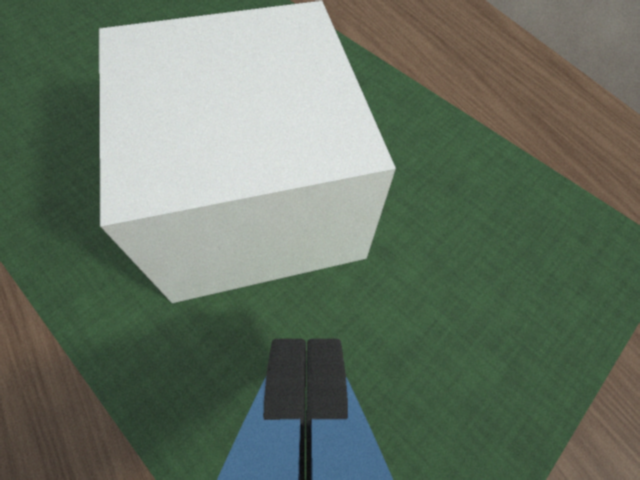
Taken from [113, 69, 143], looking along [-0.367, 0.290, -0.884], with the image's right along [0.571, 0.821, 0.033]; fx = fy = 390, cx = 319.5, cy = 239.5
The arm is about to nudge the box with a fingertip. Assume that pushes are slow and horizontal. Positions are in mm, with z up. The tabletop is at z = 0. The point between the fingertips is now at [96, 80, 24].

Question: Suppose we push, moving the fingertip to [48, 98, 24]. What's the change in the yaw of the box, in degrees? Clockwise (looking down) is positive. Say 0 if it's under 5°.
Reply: 0
